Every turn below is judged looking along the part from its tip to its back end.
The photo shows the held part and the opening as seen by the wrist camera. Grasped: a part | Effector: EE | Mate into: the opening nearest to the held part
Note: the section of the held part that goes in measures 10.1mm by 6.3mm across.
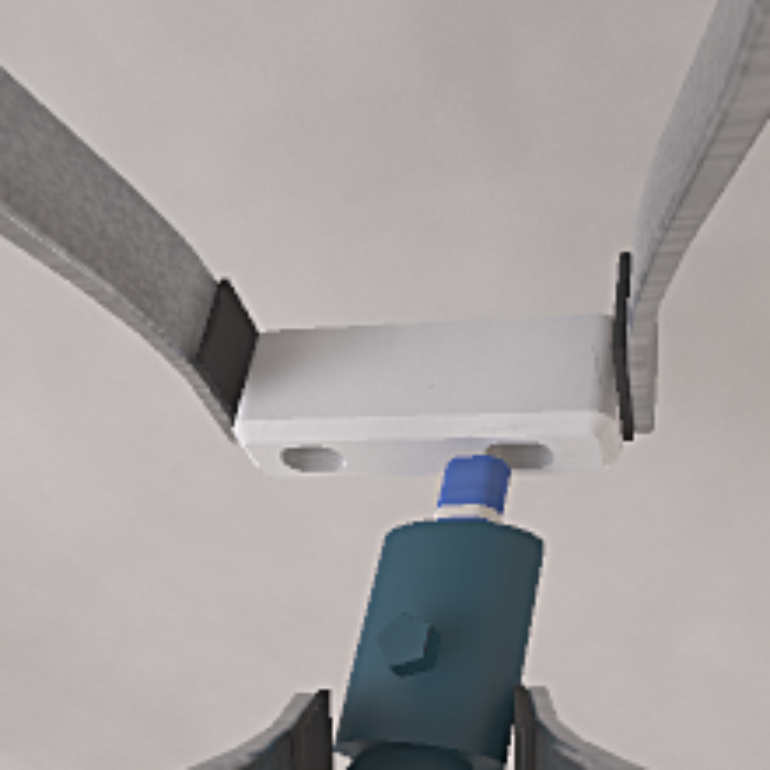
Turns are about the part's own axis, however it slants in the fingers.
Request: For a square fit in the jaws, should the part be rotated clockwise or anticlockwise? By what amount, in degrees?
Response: Anticlockwise, 21 degrees
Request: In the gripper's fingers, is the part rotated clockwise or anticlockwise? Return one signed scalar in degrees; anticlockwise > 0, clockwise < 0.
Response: -21
